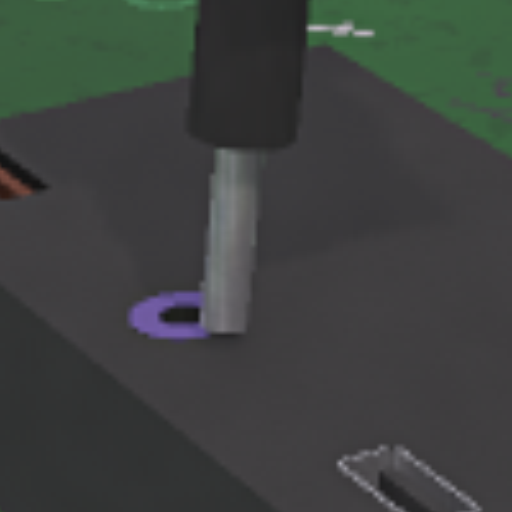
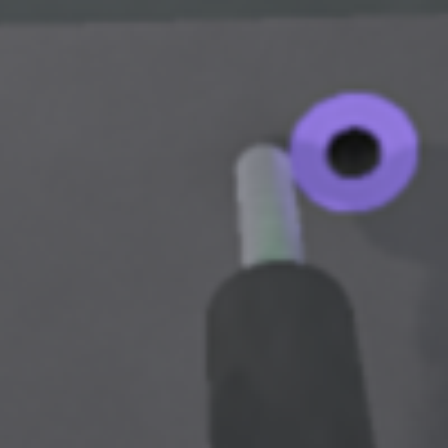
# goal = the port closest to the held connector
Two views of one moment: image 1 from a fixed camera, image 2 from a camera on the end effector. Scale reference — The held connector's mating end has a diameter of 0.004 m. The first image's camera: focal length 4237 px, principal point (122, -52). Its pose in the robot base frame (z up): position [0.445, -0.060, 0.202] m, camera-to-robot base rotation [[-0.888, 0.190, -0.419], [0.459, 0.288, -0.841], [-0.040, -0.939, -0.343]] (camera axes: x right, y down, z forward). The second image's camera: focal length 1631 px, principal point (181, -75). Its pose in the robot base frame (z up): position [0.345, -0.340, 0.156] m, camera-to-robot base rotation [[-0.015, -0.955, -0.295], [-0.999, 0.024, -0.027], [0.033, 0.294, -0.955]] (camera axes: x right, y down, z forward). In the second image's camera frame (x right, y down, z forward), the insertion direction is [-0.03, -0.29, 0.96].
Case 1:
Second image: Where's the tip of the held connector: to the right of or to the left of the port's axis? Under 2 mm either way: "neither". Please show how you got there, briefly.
Leading end at (263, 164), port at (353, 153)
Gap along the axis ≈ 1.3 mm
Pushed straight in, it lands at (262, 157)
Its miss has a component of 89.9 px to the left
Scale that way ≈ 13.64 px/mm
Offset = 89.9 / 13.64 = 6.6 mm
Answer: left

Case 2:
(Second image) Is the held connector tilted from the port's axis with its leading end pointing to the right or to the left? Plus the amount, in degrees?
right, 3°

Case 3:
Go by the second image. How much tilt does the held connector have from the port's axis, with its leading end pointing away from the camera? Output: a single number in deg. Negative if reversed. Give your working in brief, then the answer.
If it were straight, the held connector would be seen about 26° from end-on
It's seen about 33° from end-on
Its back end leans 33 - 26 = 7° further from the camera, so its leading end points nearer to the camera
Answer: -7
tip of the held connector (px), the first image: (222, 330)
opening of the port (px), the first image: (184, 315)
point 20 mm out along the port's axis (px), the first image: (176, 100)
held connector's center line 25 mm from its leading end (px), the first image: (249, 53)
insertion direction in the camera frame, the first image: [0.04, 0.94, 0.34]
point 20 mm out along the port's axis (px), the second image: (396, 291)
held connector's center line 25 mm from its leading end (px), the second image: (286, 396)
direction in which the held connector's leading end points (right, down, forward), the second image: [-0.01, -0.41, 0.91]
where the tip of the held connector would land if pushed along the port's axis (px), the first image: (223, 344)

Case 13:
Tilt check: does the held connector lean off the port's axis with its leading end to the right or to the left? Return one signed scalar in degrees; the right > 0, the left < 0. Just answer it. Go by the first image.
-7

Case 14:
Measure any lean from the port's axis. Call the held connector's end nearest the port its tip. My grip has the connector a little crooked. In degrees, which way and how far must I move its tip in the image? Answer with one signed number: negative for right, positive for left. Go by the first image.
-7°
